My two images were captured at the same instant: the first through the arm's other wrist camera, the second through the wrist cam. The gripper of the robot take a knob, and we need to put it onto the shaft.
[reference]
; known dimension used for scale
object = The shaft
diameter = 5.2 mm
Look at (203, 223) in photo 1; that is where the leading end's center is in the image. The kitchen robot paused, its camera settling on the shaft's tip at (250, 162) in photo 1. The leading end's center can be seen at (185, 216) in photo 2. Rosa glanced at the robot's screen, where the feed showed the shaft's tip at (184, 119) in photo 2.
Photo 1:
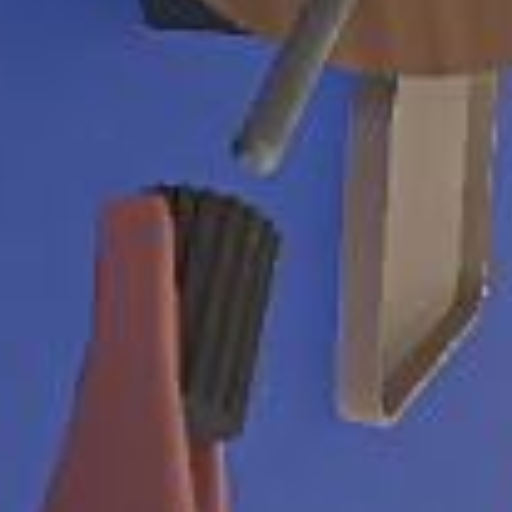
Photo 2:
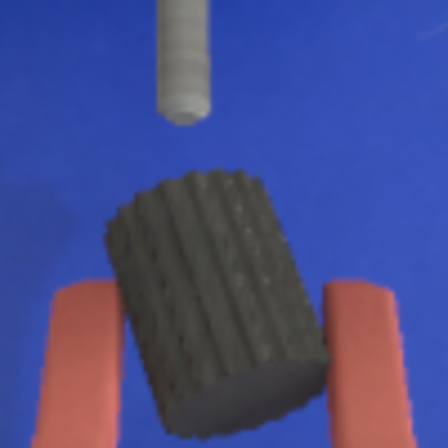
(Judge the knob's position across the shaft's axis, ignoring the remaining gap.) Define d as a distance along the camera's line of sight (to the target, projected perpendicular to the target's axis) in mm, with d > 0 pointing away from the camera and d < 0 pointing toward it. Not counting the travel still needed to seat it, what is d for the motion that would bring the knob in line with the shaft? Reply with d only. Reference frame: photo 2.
-1.7
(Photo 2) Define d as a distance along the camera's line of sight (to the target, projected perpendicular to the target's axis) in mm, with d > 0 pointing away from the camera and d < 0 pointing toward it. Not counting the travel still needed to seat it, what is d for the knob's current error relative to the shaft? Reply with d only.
1.7
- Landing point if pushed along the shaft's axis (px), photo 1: (235, 160)
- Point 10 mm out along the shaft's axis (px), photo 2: (186, 214)
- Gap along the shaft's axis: 9.4 mm
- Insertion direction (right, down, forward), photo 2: [-0.03, -0.83, 0.55]
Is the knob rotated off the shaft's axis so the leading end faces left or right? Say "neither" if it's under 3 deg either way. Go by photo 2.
Left
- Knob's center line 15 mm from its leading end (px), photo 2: (235, 358)
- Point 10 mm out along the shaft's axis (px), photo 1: (217, 230)
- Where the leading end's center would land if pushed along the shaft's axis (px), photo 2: (183, 127)
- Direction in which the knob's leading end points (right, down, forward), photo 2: [-0.31, -0.75, 0.59]
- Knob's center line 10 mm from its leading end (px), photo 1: (181, 316)
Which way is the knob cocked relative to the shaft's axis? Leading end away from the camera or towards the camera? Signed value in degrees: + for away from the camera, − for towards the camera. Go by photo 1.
-12
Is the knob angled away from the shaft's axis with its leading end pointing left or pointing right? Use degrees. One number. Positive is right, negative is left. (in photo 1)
-12
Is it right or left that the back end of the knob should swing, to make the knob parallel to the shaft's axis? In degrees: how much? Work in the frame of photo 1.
Left, 12 deg
